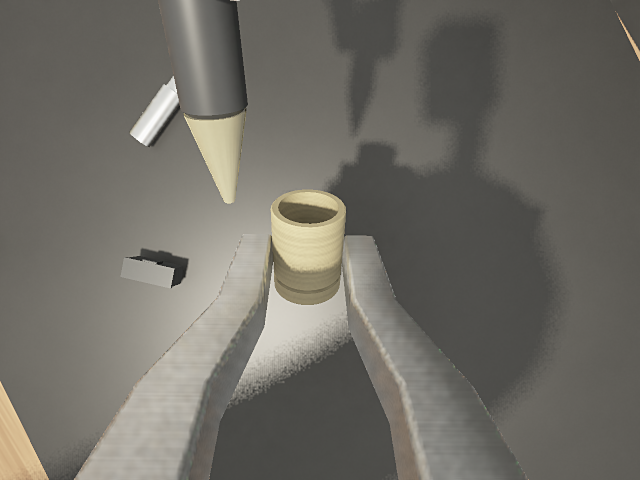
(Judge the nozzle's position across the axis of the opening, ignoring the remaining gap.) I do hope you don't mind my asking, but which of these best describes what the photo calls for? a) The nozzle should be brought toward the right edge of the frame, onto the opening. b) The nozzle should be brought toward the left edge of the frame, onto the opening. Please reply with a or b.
a
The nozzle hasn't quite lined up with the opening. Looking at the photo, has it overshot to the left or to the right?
It has overshot to the left.
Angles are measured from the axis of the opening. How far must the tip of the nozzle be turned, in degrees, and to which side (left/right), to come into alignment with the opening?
2 degrees, left
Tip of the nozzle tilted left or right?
Right
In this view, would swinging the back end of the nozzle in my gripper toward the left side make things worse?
Yes
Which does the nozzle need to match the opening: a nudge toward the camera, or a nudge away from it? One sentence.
It needs a nudge away from the camera.
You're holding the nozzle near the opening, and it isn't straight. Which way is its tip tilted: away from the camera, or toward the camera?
toward
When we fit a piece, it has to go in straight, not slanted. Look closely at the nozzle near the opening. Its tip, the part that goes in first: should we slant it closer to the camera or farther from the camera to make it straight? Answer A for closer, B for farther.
B
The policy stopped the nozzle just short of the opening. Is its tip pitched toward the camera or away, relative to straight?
Its tip is pitched toward the camera.
